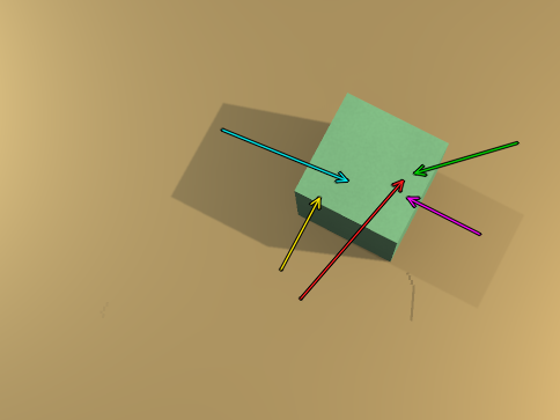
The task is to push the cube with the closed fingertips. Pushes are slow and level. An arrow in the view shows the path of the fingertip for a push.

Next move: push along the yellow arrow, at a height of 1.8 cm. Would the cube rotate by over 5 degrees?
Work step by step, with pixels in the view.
The push goes from (281, 269) to (319, 198).
In the view, it goes mostly up.
The center of mass is at (369, 180). Projected to the push's height, it's at (370, 176).
The push's line passes left of the center of mass.
Pushing up, left of the center of mass, turns it clockwise.
Answer: Yes.
